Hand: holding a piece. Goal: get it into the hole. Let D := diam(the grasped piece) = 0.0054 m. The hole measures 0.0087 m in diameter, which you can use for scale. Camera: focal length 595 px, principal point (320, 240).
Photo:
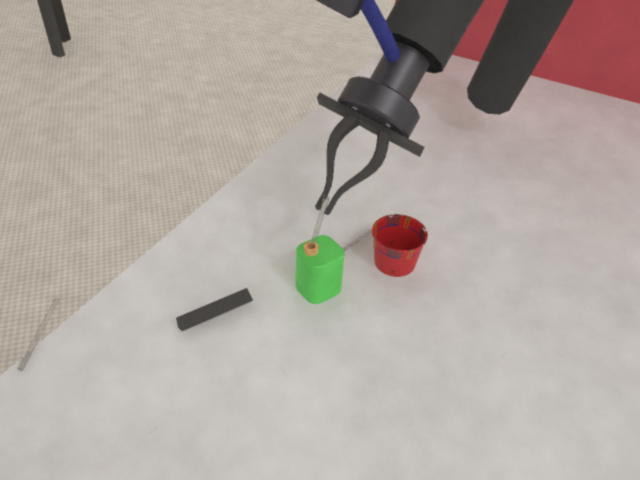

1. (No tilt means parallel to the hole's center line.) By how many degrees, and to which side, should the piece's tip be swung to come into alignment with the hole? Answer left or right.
7 degrees, right

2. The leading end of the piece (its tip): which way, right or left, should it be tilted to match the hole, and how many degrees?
Right, 7°

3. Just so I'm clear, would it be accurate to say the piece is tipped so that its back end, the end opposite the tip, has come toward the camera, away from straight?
Yes

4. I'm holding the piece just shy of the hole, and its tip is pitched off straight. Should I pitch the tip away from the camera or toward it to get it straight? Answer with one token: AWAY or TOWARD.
TOWARD

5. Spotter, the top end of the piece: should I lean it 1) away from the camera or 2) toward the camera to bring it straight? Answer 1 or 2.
1

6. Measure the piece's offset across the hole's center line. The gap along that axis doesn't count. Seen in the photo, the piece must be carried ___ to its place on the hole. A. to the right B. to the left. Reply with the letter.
B

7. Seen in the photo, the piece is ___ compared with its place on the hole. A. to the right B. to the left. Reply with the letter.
A

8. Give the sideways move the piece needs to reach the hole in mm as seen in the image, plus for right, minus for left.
-2 mm
